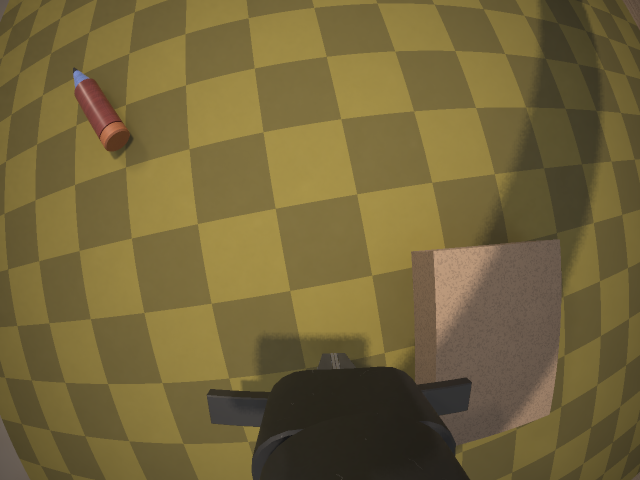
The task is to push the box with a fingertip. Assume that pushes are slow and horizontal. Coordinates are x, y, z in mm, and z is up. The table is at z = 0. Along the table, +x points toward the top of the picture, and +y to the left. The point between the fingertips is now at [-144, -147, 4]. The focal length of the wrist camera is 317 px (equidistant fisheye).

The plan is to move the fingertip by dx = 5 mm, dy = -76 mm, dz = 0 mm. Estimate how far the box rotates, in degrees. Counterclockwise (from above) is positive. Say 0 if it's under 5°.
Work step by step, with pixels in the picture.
The push goes from [333, 356] to [467, 339].
In the picture, it goes mostly right.
The center of mass is at [489, 340]. Projected to the push's height, it's at [479, 335].
The push's line passes through the center of mass.
Pushing right, through the center of mass, slides it with almost no turn.
Answer: 0

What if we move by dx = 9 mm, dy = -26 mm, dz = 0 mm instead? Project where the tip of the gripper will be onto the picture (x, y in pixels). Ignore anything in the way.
[383, 337]

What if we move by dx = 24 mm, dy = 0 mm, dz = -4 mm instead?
[333, 310]

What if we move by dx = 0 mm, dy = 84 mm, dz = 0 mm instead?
[179, 350]
